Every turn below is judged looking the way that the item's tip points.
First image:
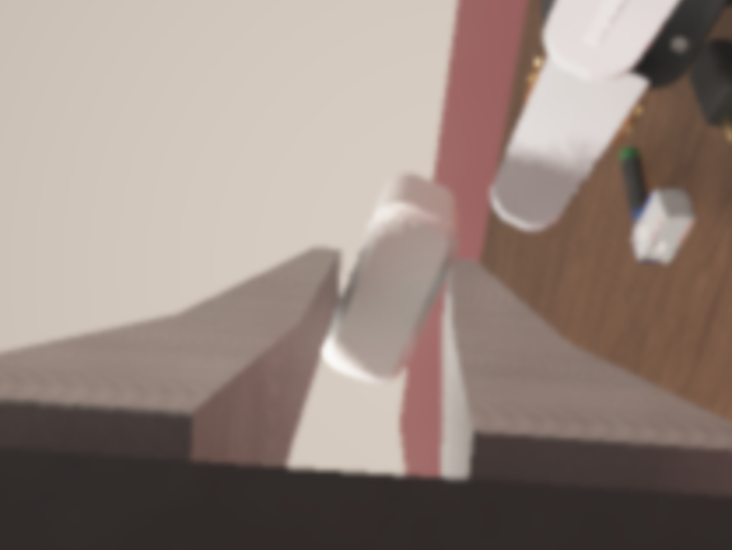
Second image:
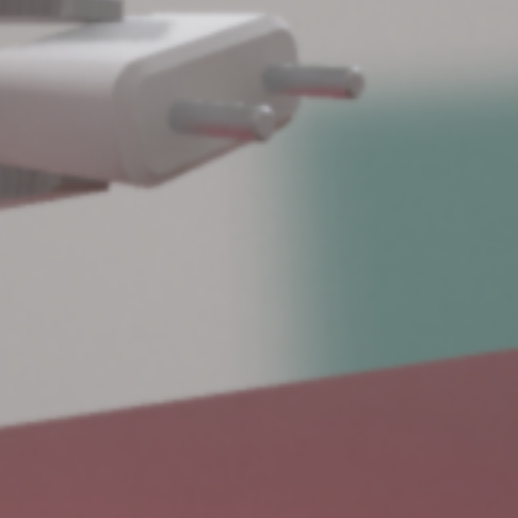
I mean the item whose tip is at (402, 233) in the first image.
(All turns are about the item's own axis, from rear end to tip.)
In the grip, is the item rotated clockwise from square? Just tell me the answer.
yes
